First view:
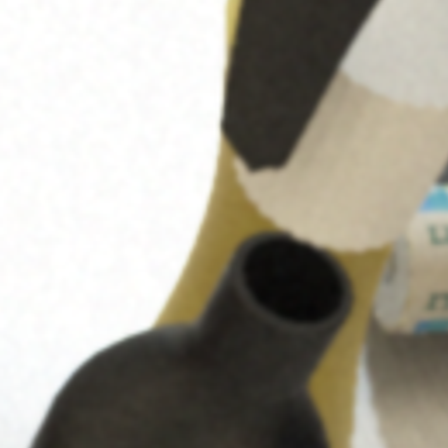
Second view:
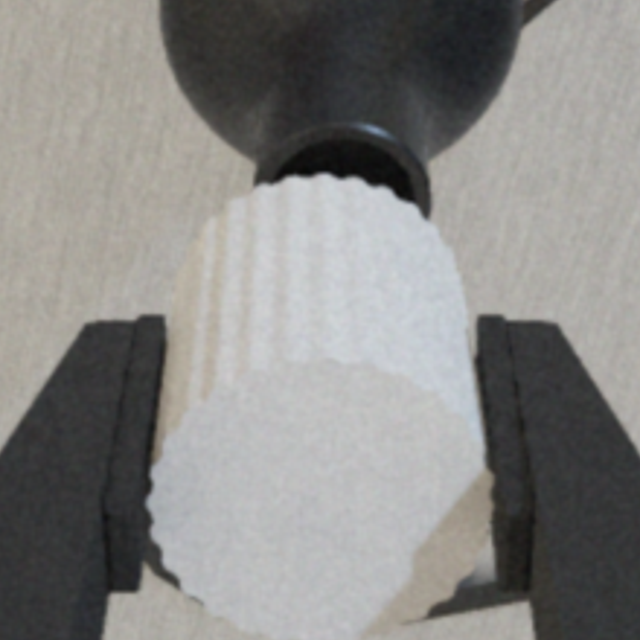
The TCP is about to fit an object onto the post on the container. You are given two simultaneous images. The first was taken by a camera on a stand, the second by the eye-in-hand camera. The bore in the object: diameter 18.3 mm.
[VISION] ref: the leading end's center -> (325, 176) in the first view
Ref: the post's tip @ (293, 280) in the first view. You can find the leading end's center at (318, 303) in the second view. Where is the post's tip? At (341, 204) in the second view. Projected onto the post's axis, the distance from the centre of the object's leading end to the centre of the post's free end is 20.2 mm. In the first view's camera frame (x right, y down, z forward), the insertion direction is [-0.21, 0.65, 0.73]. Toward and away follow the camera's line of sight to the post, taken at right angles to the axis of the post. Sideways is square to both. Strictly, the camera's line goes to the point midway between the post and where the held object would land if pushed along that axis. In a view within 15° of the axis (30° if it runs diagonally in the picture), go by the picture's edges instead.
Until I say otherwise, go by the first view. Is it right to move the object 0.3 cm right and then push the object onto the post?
Yes. It's already straight, so go ahead.
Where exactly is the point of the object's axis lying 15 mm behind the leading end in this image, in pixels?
(367, 95)
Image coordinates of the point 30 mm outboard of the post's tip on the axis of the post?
(375, 135)
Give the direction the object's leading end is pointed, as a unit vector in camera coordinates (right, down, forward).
[-0.22, 0.68, 0.70]
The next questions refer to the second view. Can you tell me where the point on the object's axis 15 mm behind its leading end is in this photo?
(320, 410)
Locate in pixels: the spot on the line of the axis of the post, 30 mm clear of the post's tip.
(342, 397)
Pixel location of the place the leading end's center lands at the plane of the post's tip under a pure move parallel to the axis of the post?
(320, 183)
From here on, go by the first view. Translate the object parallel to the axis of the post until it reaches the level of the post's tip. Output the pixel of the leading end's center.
(271, 271)
